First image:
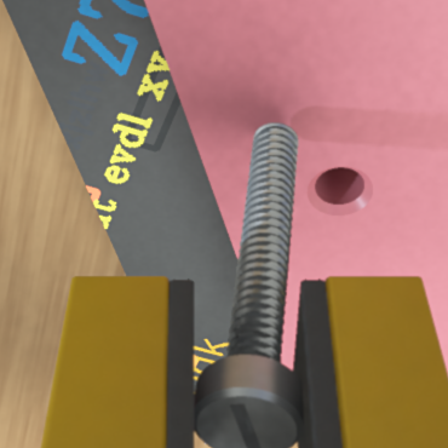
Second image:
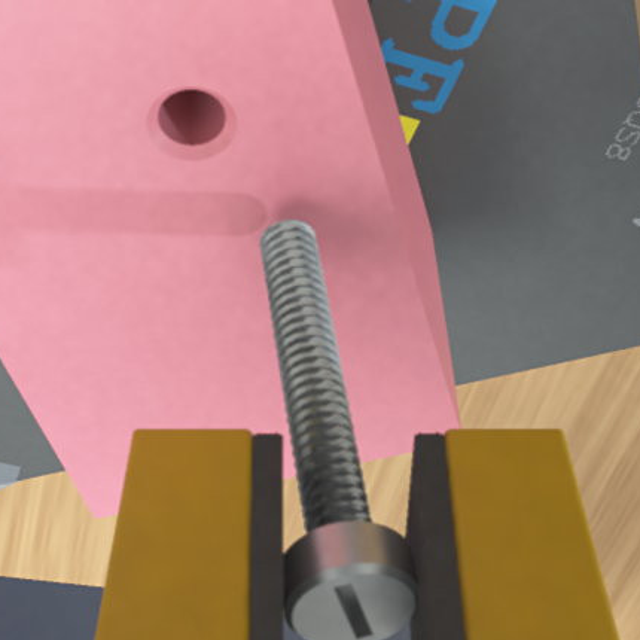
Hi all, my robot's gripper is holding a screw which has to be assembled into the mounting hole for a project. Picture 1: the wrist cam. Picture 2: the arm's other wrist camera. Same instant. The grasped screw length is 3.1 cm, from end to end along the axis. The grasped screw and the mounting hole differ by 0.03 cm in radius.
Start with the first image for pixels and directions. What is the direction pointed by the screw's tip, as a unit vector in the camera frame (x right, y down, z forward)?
[0.11, -0.69, 0.72]
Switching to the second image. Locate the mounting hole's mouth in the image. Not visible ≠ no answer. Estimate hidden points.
[191, 124]
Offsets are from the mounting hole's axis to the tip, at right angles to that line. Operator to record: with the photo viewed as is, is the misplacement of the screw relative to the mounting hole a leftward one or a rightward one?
Rightward
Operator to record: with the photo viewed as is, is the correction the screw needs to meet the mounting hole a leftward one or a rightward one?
Leftward
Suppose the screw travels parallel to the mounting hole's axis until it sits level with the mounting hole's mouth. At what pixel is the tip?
[285, 216]
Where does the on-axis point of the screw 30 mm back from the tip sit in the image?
[349, 590]
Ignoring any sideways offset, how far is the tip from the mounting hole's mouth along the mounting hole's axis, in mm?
2 mm
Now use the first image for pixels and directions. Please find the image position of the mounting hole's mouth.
[340, 191]
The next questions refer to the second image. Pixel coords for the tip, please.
[287, 238]
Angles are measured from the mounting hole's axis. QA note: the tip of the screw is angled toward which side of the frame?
Left
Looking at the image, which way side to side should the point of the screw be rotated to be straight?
Right
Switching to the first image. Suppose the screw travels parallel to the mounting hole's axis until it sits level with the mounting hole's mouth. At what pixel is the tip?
[275, 121]
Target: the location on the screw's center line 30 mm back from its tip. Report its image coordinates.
[248, 411]
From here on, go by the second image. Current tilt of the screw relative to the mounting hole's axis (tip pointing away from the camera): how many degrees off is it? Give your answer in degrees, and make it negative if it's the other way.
0
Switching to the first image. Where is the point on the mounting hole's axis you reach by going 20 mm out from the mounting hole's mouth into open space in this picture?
[354, 356]
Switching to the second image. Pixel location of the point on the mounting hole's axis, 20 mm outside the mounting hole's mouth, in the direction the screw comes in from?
[188, 333]
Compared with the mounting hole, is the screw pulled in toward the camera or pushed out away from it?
Pushed out
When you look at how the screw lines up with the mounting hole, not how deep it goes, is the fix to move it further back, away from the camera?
No
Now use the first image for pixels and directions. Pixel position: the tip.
[276, 139]
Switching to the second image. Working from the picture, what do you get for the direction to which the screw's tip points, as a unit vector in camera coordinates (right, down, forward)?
[-0.11, -0.72, 0.68]
